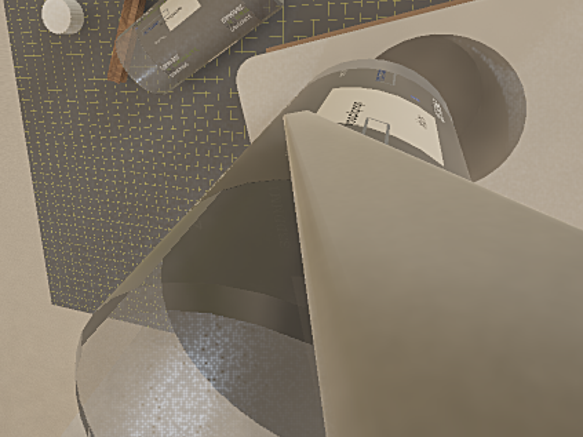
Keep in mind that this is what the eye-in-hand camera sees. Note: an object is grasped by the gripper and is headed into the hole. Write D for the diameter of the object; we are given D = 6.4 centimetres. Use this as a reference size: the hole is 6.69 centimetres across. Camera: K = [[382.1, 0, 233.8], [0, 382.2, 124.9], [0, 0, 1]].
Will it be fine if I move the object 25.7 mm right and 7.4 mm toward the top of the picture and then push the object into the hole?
Not yet. Tilt the object's back end 5° right and 7° toward the top of the picture, pivoting on its leading end. Then make that move, and guide it straight in.
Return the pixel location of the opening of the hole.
x=431, y=116
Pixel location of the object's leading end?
x=365, y=134
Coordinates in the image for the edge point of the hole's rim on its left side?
x=348, y=111
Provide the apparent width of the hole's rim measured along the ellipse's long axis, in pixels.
179 px
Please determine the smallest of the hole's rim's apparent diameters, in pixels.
156 px
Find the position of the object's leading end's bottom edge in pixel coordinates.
x=360, y=196
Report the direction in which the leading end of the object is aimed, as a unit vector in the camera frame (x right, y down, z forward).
[0.39, -0.34, 0.86]
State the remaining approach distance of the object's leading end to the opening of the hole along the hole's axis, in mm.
Unclear when looking along the axis: roughly 0 to 15 mm. A look from the side would help.
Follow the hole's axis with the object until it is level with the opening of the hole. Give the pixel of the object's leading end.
x=364, y=128
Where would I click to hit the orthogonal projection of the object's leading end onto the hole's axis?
x=435, y=121
